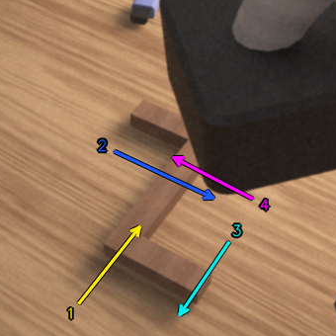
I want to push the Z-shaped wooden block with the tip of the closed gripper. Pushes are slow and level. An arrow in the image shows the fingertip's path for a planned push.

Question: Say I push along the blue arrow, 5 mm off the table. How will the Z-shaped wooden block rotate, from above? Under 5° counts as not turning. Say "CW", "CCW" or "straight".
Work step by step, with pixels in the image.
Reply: The push goes from (115, 151) to (212, 197).
In the image, it goes mostly right.
The center of mass is at (166, 190).
The push's line passes above the center of mass.
Pushing right, above the center of mass, turns it clockwise.
Answer: CW
